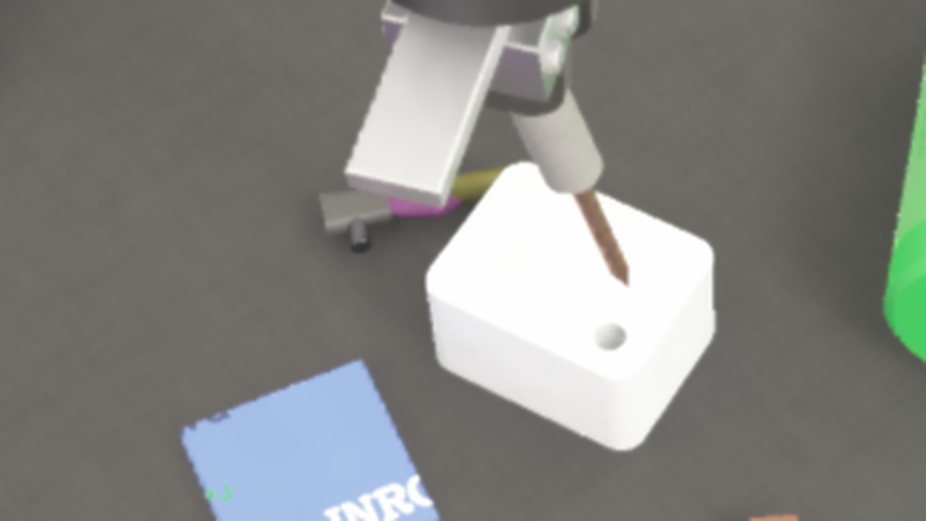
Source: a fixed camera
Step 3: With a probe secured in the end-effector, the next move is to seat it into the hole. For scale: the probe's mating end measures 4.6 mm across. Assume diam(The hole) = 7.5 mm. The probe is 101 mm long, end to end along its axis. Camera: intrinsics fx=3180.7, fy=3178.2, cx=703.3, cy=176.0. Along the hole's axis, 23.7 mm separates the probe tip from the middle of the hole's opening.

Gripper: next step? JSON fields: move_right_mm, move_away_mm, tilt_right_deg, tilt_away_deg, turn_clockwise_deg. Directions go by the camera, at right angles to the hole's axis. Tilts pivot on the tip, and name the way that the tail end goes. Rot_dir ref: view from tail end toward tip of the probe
{"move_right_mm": -4.2, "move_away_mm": 4.3, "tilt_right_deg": 14, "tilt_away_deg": -1, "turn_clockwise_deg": 0}
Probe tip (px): x=627, y=287
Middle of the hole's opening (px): x=609, y=336
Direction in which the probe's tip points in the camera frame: [0.25, 0.59, 0.77]
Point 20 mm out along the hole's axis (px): x=606, y=281
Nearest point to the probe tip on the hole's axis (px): x=605, y=270
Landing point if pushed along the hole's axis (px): x=631, y=352
